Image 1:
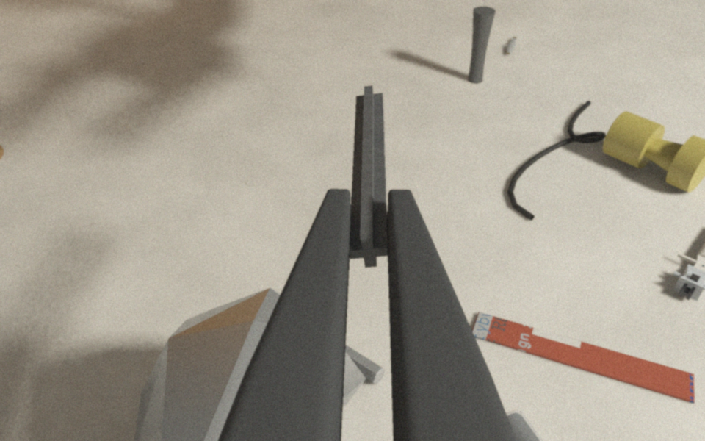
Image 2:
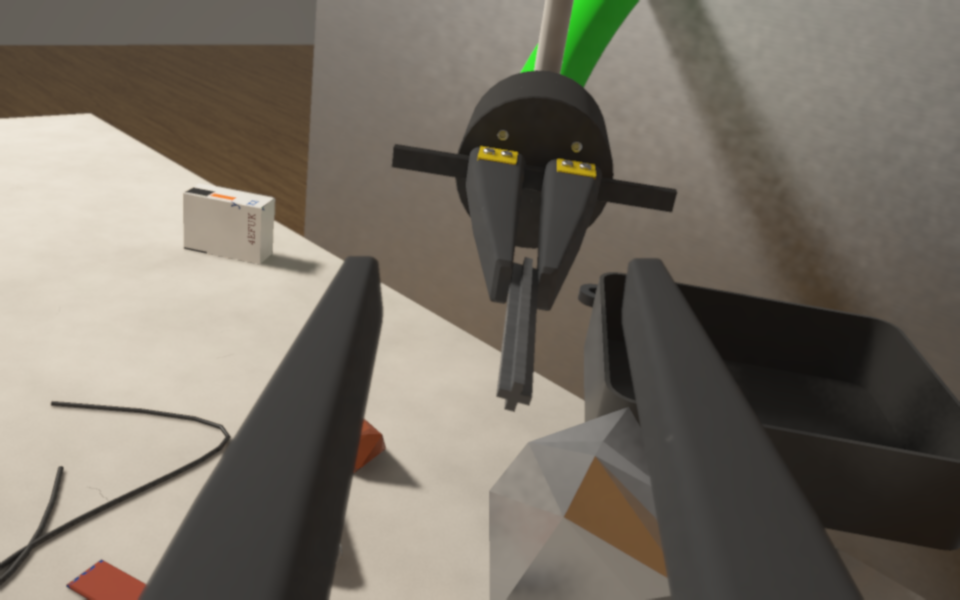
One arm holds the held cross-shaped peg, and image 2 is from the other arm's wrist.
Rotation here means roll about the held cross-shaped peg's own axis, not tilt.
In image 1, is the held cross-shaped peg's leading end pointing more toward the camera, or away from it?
away
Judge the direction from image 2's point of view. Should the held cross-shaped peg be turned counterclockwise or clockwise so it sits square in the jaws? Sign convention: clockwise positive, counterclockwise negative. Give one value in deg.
-7
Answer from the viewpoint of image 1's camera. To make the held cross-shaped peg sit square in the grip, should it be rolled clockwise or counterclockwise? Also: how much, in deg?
7 deg clockwise
